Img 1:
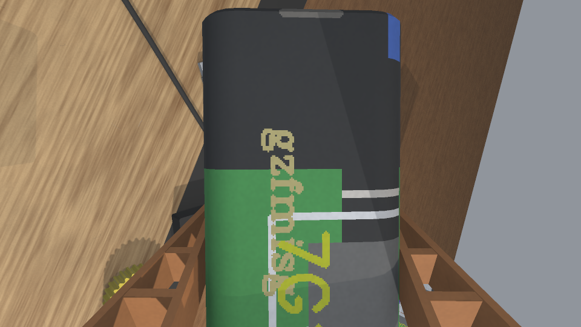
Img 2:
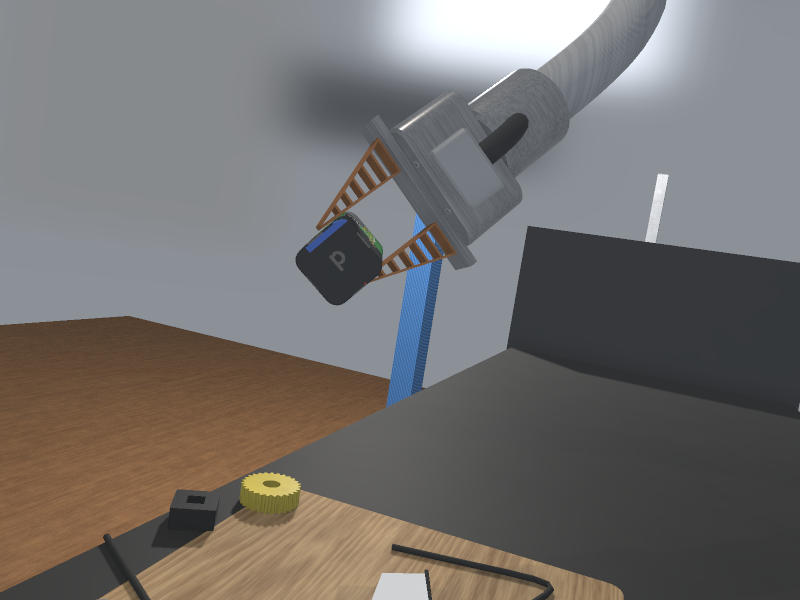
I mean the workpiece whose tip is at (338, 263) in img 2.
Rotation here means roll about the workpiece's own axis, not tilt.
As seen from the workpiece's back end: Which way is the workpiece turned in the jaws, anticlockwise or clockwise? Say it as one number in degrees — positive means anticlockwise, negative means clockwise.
-5
